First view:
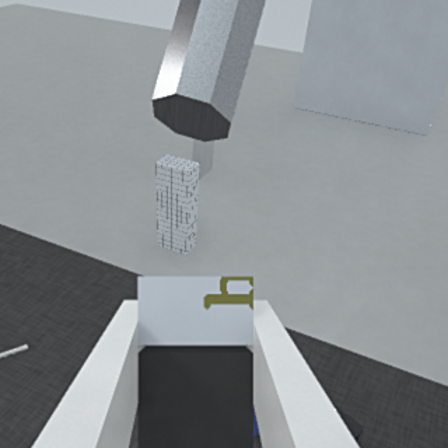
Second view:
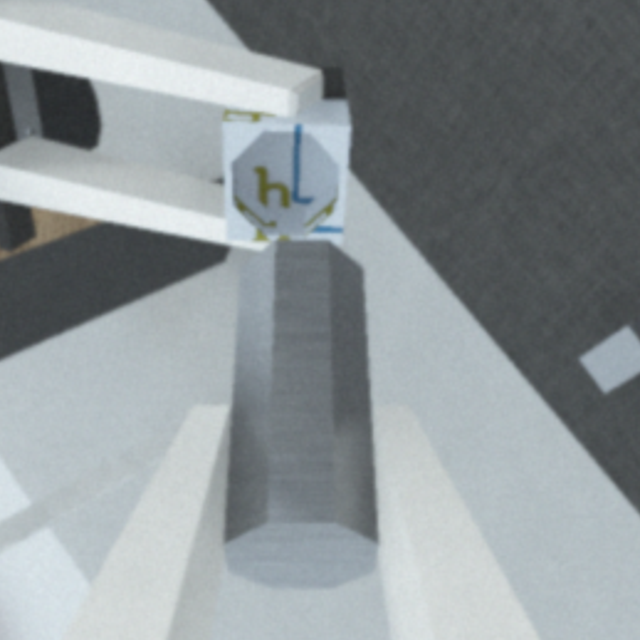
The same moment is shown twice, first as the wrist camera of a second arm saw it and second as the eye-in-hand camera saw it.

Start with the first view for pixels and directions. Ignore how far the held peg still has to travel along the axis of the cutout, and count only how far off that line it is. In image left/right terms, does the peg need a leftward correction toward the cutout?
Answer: No

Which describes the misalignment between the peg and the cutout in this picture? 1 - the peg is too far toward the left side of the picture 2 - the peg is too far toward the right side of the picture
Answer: 1

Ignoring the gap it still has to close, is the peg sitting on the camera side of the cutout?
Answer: No

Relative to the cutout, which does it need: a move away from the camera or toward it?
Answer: toward

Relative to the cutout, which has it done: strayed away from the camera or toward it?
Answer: away

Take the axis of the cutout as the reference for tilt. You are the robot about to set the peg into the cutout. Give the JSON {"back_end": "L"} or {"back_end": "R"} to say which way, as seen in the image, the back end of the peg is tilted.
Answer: {"back_end": "R"}

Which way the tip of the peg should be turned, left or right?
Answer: It should be turned to the right.
